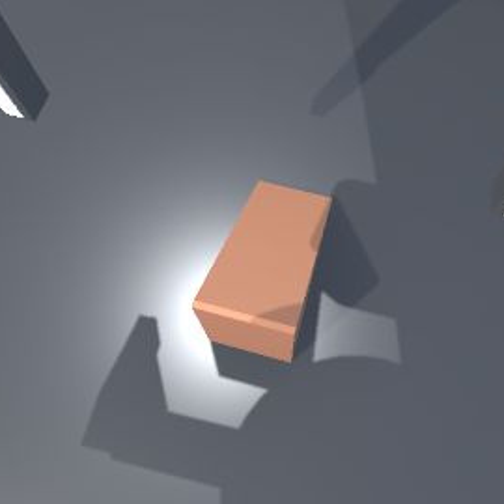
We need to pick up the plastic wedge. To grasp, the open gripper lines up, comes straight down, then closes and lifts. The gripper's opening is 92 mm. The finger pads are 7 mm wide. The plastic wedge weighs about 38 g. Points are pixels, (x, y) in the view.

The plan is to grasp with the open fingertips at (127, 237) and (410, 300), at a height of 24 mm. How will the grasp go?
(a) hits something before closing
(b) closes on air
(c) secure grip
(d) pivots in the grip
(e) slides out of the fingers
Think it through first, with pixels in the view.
Way in: clear.
The fingers overlap it by 8 mm from their tips.
Width at the pads: 28 mm
Once gripped, the pads press on it head-on.
Weight: about 38 g
Center of mass: (266, 277), 0 mm horizontally from the middle of where it's gripped
The pads can hold that.
Answer: c
